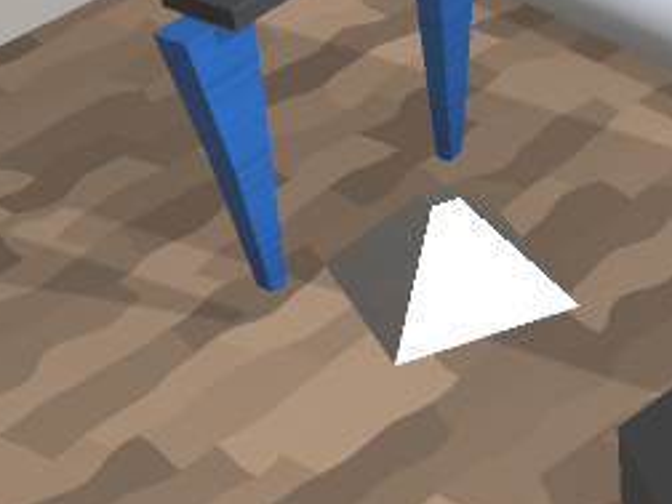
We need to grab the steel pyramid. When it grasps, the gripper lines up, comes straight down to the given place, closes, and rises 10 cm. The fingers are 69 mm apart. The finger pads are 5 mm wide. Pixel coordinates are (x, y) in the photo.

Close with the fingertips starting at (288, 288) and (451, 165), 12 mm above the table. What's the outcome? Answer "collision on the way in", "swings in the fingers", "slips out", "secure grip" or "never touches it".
slips out
